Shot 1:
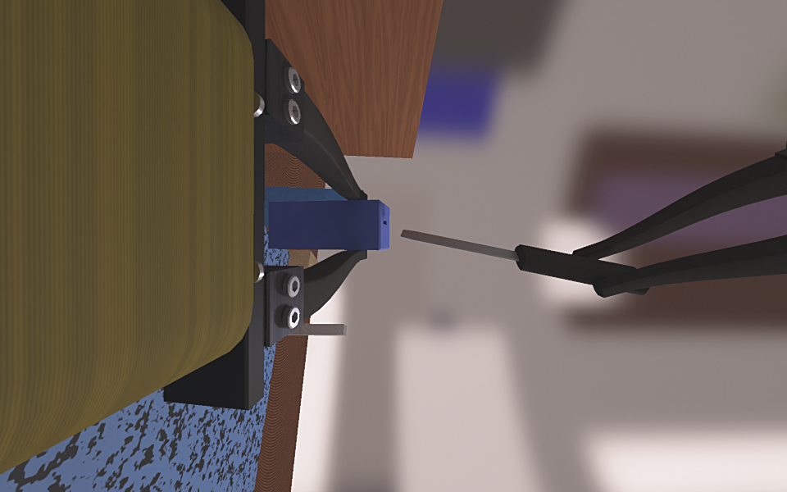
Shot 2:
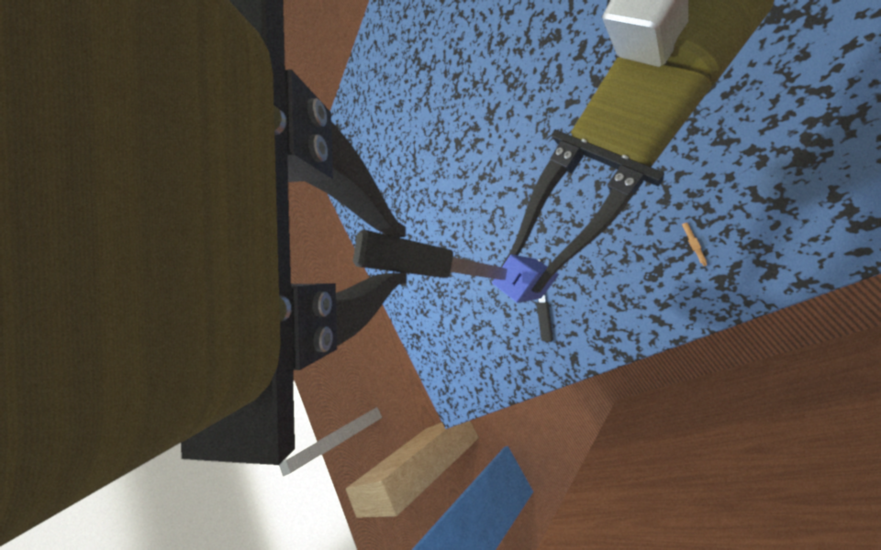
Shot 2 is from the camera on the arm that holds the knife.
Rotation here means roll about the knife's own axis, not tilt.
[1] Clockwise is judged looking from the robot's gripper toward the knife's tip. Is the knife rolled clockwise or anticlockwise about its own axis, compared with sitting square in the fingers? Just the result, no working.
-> Clockwise
